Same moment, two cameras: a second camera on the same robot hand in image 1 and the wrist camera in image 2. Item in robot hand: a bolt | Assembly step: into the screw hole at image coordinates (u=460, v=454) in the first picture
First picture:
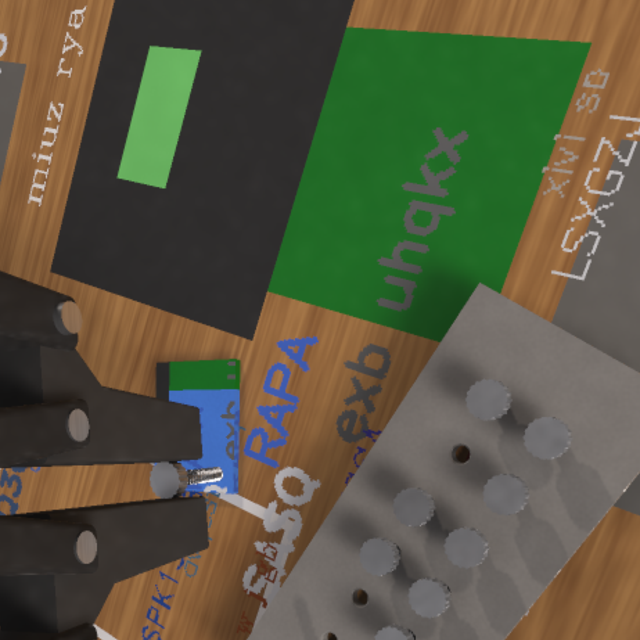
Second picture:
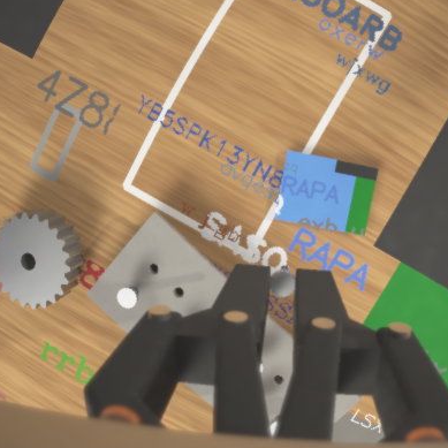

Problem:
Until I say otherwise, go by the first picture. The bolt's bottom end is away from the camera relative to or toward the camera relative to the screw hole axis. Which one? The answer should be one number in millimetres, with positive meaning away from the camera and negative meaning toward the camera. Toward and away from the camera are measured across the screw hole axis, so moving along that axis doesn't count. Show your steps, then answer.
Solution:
The first picture: tip at x=217, y=473, screw hole at x=460, y=454
The second picture: tip at x=285, y=269, screw hole at x=278, y=380
Let g be the gap along the axis, d the offset away from the first picture's camera, and s the offset downward in the first picture
s ≈ 0.8 mm
In the first picture it looks 47.1 mm out along the axis: 0.3 g + 0.95 d - 0.01 s = 47.1
In the second picture it looks -33.2 mm out along the axis: 0.44 g - 0.9 d - 0.02 s = -33.2
Solving: g = 15.8 mm, d = 44.6 mm
Answer: 44.6
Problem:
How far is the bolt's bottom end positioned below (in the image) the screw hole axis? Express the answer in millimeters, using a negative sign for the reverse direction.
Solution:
0.8
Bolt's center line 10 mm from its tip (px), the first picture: x=188, y=477
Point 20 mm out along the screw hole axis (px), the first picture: x=422, y=456
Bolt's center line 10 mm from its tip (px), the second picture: x=283, y=277
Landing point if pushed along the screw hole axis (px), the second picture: x=285, y=259
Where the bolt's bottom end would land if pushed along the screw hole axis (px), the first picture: x=256, y=471
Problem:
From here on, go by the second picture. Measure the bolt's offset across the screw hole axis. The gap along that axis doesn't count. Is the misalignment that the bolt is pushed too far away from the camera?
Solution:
No
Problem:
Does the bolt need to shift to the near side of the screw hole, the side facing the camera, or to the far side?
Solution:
far
